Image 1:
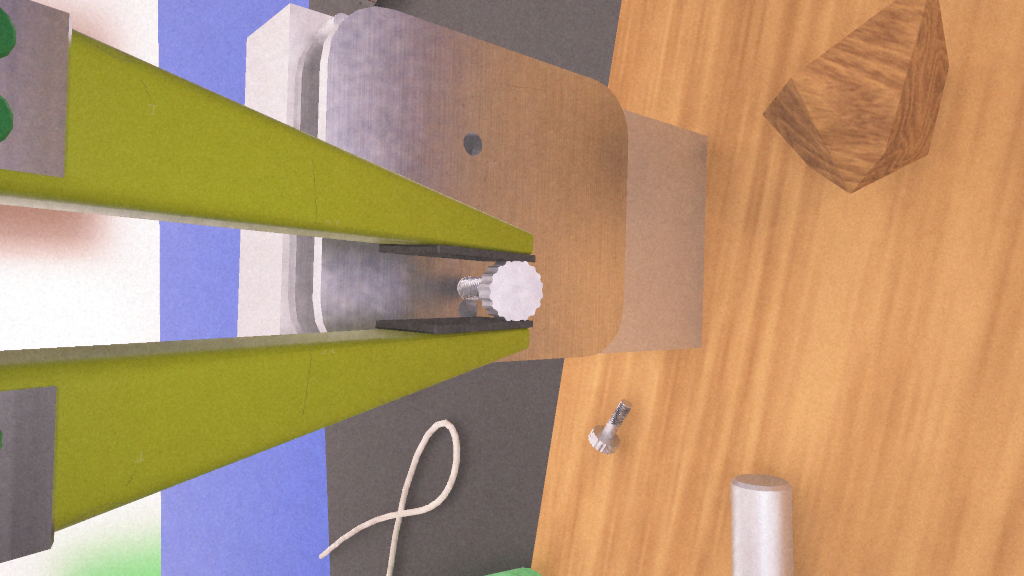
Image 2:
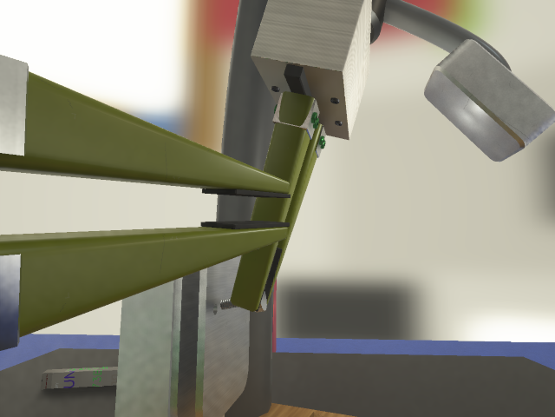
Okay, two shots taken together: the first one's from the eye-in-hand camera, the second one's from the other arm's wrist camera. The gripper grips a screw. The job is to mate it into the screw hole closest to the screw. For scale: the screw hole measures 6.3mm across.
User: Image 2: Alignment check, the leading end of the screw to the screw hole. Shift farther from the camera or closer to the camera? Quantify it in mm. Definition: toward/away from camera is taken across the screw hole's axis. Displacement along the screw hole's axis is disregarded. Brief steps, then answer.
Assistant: Image 2: tip at (221, 304), screw hole at (215, 309)
Image 1: tip at (467, 287), screw hole at (468, 310)
Let g be the gap along the axis, d the offset away from image 2's camera, and s the offset downward in image 2
s ≈ -2.6 mm
In image 2 it looks 3.6 mm out along the axis: 0.94 g + 0.35 d = 3.6
In image 1 it looks -5.8 mm across the axis (down is positive): -1.0 d + 0.08 s = -5.8
Solving: g = 1.7 mm, d = 5.6 mm
Answer: 5.6 mm closer

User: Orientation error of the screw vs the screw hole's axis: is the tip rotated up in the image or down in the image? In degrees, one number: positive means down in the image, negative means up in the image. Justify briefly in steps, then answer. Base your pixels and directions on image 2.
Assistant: Tip at (221, 304)
20 mm back along its center line: (254, 299)
If it were straight, that would be at (254, 306)
The difference has a component of 6.3 px up in the image
At about 1.79 px/mm, that's 6.3 / 1.79 = 3.5 mm
Its back end leans asin(3.5 / 20) = 10° that way, so its tip points down in the image
Answer: +10
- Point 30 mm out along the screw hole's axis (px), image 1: (546, 315)
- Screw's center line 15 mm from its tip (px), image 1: (494, 289)
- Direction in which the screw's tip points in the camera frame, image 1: [-0.51, -0.03, 0.86]
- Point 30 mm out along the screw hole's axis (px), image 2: (266, 311)
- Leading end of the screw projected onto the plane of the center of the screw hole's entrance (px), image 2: (219, 304)
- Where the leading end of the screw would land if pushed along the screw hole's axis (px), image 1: (463, 287)

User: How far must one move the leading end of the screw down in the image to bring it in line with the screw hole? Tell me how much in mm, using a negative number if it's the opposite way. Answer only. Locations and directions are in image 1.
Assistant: +5.9

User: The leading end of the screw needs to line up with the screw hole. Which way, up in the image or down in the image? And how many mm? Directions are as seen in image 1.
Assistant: 5.9 mm down

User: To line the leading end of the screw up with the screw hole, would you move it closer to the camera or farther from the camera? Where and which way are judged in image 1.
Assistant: Farther
